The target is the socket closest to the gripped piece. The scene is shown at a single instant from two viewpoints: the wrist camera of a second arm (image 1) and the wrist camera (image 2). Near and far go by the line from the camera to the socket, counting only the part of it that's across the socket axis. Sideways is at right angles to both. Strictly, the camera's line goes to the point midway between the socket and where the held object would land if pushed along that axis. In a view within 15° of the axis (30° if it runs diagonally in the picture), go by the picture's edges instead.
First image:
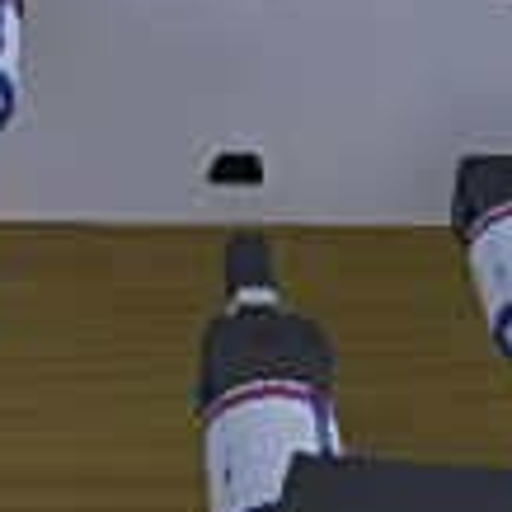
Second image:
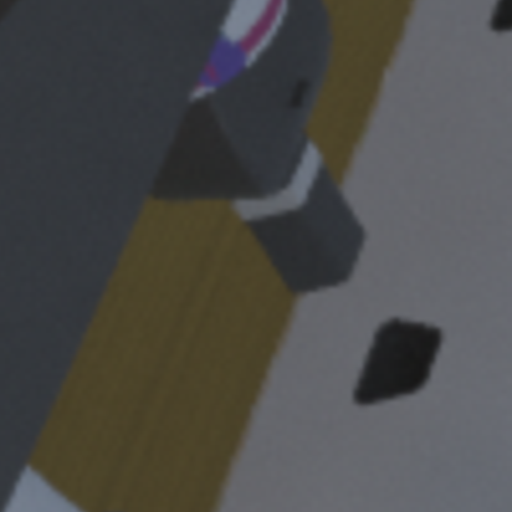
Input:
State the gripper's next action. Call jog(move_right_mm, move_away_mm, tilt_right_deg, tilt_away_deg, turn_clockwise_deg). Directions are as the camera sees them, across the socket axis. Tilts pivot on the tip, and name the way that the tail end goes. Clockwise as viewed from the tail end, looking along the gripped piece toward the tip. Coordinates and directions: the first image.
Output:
jog(-0.2, -0.1, 0, 0, 0)
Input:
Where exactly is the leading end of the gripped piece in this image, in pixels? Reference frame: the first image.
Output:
[247, 244]
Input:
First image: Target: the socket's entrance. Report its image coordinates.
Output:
[236, 169]
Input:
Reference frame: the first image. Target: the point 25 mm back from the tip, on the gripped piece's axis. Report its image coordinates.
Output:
[273, 452]
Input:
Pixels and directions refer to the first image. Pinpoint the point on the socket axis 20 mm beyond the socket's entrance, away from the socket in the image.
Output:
[253, 310]
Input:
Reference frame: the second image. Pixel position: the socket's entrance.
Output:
[400, 360]
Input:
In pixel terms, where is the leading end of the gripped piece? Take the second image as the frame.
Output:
[332, 259]
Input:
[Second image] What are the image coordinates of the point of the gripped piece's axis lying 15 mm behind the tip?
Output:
[233, 101]
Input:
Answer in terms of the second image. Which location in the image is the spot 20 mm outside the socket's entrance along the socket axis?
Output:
[279, 166]
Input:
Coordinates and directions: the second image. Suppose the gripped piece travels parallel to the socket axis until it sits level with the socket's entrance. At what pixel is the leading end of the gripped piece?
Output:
[397, 363]
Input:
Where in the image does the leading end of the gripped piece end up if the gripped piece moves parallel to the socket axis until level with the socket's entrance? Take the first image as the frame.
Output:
[238, 169]
